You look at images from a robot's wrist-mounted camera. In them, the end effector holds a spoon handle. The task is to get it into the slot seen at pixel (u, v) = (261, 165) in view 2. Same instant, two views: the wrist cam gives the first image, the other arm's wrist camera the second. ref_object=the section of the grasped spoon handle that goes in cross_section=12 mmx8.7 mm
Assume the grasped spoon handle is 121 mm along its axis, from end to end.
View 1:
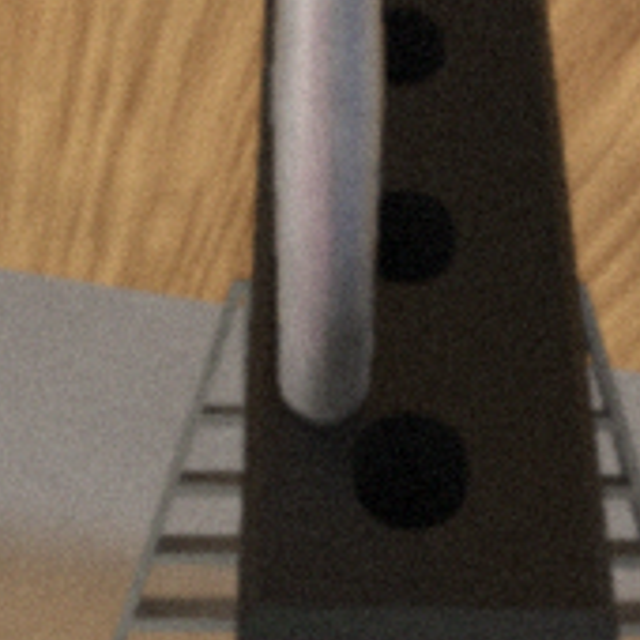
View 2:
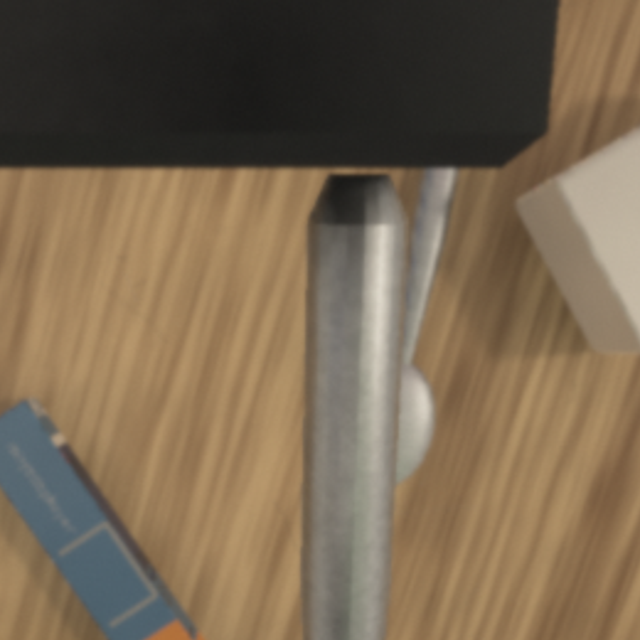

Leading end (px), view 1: (324, 396)
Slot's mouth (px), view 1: (410, 470)
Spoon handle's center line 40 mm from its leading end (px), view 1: (327, 78)
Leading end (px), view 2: (358, 174)
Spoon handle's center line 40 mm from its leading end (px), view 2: (344, 588)
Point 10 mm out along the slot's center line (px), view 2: (261, 292)
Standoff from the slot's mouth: 0.8 mm
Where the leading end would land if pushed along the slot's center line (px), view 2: (359, 164)
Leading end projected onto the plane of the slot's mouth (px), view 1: (324, 401)

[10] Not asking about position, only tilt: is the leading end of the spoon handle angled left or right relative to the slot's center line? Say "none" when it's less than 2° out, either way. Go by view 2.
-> none

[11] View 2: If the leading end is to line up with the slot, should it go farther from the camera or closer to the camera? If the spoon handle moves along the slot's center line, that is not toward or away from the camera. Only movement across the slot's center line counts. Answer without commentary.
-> Closer

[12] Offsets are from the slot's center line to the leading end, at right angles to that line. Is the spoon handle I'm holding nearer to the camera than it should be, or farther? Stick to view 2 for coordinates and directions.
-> It's farther than it should be.

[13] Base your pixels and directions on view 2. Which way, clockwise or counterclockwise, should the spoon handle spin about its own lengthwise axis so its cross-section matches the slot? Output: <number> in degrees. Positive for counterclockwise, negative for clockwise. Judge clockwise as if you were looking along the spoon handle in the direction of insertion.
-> 0

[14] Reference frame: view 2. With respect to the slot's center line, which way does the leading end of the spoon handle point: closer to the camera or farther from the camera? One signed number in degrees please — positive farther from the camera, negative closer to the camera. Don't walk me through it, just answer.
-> 0

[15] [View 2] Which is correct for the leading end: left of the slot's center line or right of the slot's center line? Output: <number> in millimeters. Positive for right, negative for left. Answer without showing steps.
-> 8.1

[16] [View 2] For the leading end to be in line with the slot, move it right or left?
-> Left

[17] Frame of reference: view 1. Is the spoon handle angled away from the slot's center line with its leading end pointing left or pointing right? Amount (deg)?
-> 0°
